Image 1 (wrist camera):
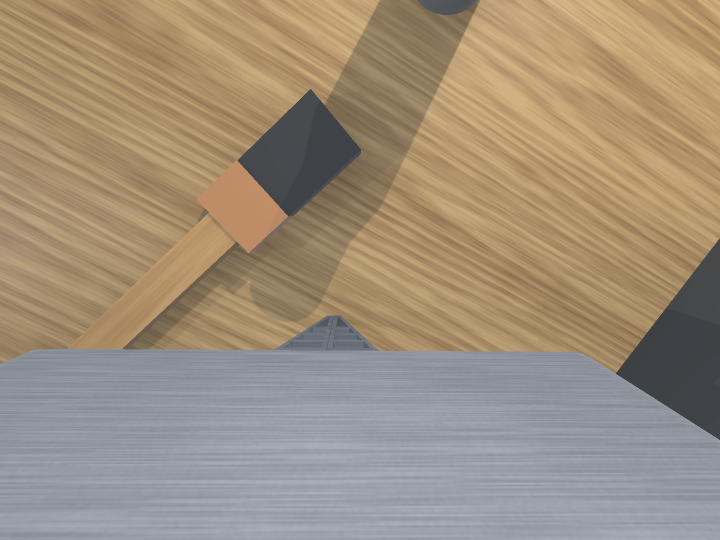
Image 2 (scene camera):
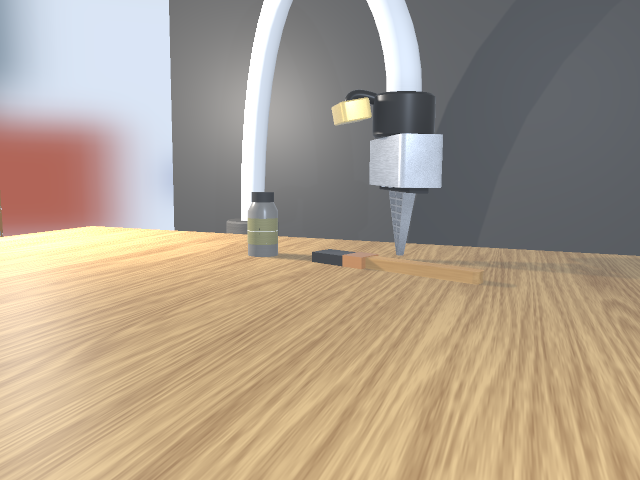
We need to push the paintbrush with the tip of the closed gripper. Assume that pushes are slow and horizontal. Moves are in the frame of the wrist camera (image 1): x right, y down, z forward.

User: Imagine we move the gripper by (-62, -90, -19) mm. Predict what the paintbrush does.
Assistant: It slides, and turns counterclockwise by about 30° (seen from above).

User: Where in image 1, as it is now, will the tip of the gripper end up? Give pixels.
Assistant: (195, 134)

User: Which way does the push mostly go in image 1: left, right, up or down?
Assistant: up
